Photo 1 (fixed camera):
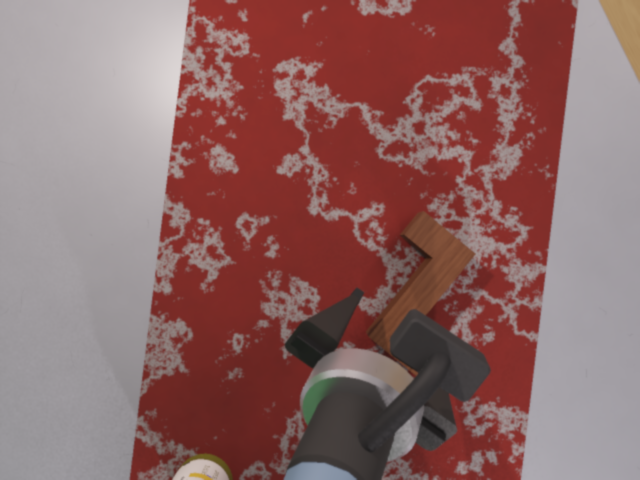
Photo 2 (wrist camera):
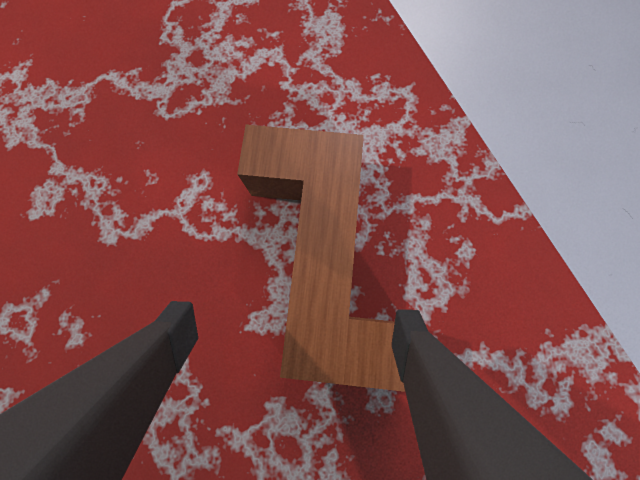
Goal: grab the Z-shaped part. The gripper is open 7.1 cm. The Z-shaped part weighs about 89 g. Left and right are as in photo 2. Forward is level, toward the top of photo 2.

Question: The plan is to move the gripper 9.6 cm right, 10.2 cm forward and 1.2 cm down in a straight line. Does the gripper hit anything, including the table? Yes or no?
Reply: No
